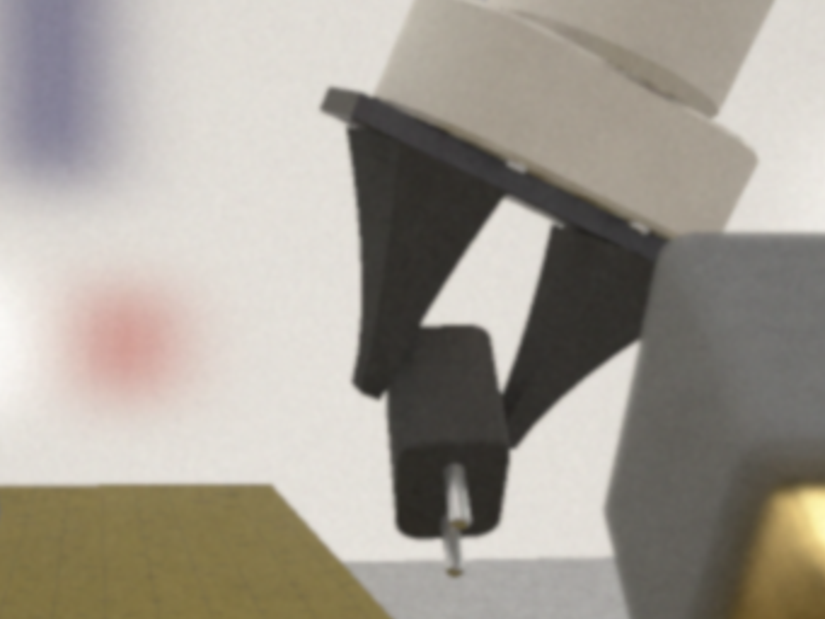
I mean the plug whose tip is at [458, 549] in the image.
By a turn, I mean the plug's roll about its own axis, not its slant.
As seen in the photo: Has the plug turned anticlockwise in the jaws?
Yes
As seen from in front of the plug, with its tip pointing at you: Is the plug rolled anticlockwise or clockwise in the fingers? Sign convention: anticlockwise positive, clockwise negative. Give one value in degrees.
31
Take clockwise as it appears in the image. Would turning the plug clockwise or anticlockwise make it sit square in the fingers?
Clockwise
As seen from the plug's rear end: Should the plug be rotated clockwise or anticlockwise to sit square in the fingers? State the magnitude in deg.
Anticlockwise, 31°
